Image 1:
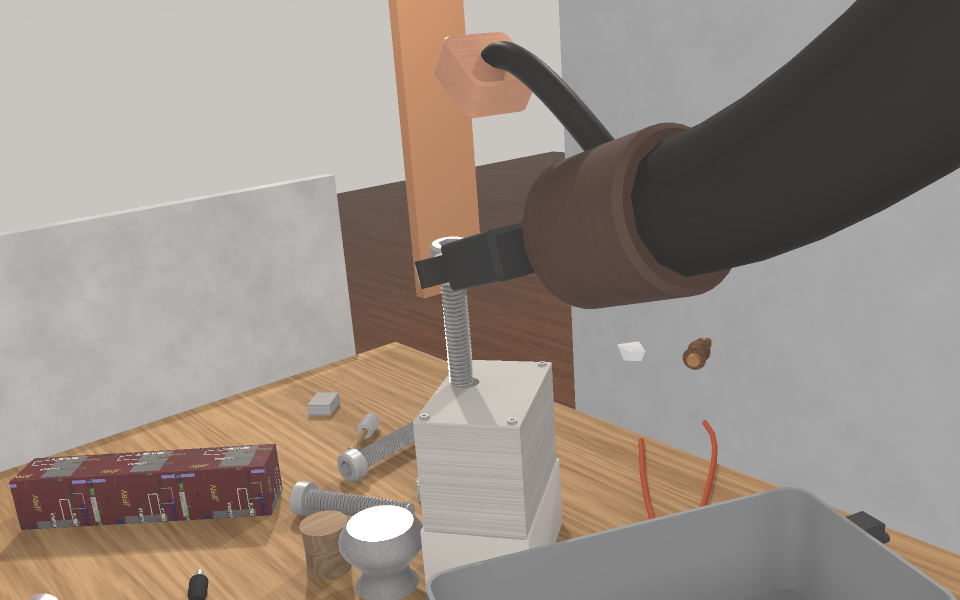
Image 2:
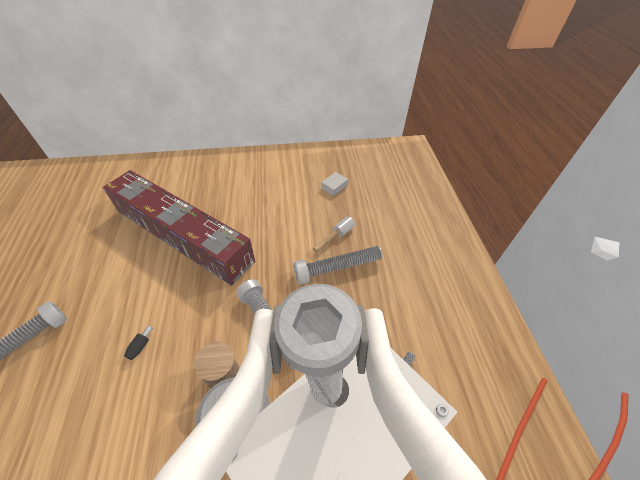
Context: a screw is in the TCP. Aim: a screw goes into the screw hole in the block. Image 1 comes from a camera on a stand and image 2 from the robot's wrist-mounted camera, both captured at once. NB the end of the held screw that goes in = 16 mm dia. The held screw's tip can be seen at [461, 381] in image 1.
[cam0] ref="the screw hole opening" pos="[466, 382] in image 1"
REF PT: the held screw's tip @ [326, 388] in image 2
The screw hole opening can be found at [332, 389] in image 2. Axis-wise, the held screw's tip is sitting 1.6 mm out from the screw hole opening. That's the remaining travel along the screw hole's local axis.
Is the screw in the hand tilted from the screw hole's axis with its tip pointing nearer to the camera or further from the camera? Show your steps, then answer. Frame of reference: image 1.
Tip at [461, 381]
50 mm back along its center line: [455, 310]
If it were straight, that would be at [455, 307]
The difference has a component of 2.6 px nearer to the camera
At about 0.48 px/mm, that's 2.6 / 0.48 = 5.4 mm
Its rear end leans asin(5.4 / 50) = 6° that way, so its tip points further from the camera
Answer: further

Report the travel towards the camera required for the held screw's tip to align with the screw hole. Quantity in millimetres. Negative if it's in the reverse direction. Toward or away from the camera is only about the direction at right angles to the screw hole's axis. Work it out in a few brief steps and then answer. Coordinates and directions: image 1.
Image 1: tip at [461, 381], screw hole at [466, 382]
Image 2: tip at [326, 388], screw hole at [332, 389]
Let g be the gap along the axis, d the offset away from image 1's camera, and s the offset to the right in image 1
s ≈ -2.8 mm
In image 1 it looks 0.9 mm out along the axis: 0.92 g + 0.38 d = 0.9
In image 2 it looks 0.0 mm out along the axis: 0.27 g + 0.9 d - 0.34 s = 0.0
Solving: g = 1.6 mm, d = -1.5 mm
Answer: -1.5
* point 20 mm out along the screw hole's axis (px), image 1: [463, 353]
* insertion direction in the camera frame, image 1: [0.07, 0.95, 0.29]
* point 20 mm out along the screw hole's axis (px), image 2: [334, 377]
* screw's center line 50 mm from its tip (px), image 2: [323, 363]
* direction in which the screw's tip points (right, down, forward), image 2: [0.06, 0.55, 0.83]
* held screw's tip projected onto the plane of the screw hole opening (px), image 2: [326, 389]
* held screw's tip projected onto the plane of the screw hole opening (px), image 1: [462, 383]

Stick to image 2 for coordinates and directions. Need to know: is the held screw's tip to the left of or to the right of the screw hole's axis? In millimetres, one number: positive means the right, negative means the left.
-3.1

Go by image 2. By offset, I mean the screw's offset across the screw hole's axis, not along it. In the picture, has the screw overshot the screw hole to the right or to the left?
It has overshot to the left.
